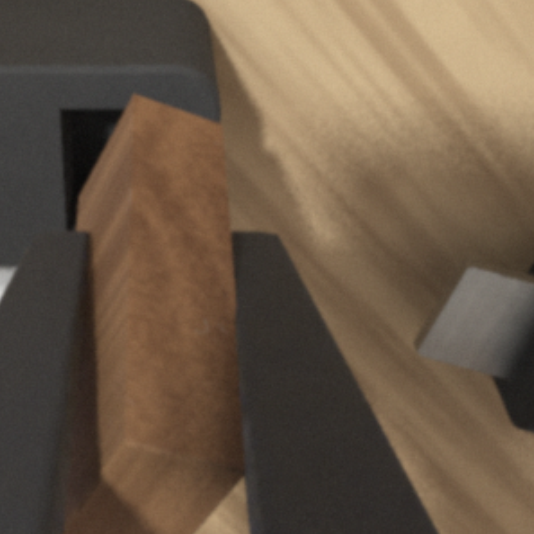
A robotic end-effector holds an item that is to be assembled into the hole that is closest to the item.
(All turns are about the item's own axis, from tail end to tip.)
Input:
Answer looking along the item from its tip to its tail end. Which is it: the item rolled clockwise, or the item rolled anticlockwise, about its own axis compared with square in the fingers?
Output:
anticlockwise

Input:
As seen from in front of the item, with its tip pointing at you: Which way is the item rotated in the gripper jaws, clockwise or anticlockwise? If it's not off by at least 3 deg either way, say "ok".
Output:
anticlockwise

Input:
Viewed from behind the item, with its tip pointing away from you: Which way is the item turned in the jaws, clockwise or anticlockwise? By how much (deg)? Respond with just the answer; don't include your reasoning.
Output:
clockwise, 24 deg

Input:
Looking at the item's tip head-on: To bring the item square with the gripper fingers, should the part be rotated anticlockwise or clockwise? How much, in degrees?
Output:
clockwise, 24 deg
